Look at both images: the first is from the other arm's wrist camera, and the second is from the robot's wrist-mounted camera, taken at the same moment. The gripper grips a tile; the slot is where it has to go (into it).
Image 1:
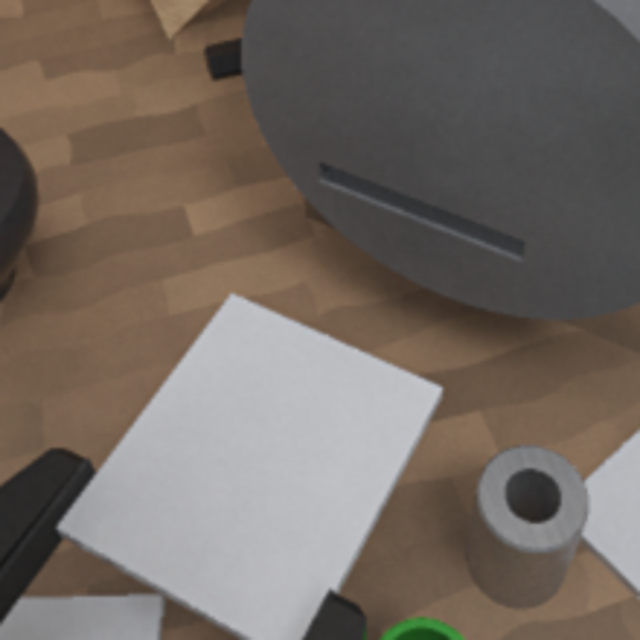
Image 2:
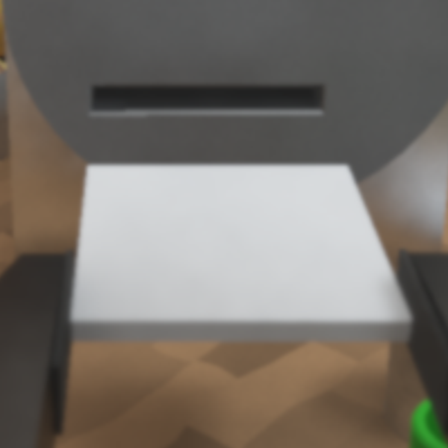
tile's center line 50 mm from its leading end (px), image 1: (188, 571)
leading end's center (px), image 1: (334, 343)
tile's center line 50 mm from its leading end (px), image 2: (238, 314)
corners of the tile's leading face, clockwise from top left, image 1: (232, 293), (443, 387), (442, 397), (234, 303)
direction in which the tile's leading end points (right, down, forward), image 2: [0.01, -0.35, 0.94]
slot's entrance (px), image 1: (417, 210)
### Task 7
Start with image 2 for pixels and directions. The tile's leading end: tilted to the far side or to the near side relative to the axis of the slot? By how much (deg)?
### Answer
0°
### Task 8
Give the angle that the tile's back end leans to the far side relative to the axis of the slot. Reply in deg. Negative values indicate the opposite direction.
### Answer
0
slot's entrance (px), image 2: (206, 99)
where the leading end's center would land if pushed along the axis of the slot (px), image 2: (206, 103)
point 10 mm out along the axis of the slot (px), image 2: (209, 116)
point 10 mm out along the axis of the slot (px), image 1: (396, 242)
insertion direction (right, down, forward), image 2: [0.01, -0.35, 0.94]
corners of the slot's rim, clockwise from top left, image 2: (90, 87), (323, 86), (321, 111), (90, 112)
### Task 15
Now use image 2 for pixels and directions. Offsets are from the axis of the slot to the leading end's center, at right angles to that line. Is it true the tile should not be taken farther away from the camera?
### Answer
Yes
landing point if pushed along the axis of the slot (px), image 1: (417, 212)
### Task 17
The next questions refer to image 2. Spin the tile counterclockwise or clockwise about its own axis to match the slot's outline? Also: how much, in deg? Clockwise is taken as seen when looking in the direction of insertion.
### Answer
0°
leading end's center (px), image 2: (217, 174)
